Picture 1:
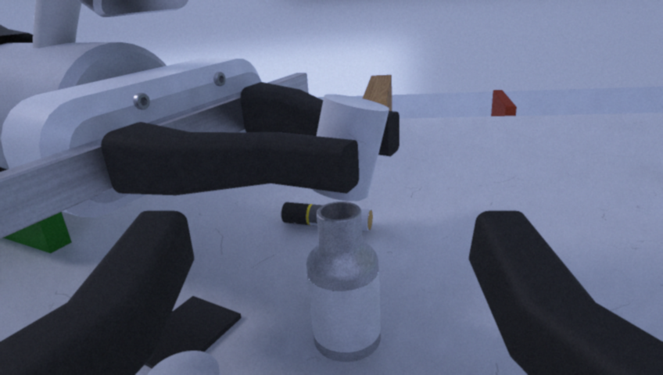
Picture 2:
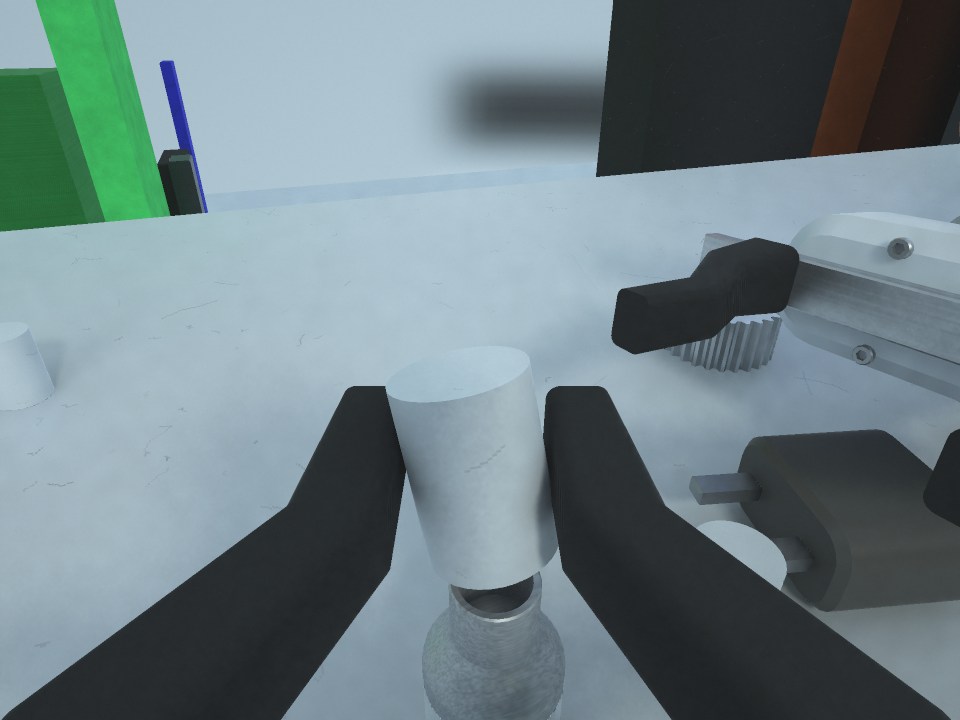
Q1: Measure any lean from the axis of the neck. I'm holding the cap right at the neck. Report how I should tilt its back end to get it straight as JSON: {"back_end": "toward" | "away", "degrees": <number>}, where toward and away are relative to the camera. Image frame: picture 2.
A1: {"back_end": "toward", "degrees": 11}
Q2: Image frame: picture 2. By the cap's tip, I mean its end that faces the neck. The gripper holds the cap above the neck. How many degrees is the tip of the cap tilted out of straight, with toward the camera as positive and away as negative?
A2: +11°
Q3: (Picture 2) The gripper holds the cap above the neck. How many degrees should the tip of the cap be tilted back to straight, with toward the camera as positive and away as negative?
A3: -11°
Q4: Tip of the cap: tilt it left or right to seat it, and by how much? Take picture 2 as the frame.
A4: Left by 11°
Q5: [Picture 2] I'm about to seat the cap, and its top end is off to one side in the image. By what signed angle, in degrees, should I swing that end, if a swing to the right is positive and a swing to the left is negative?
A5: 11°
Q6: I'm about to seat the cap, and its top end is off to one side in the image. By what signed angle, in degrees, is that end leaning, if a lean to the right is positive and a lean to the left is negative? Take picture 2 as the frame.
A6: -11°
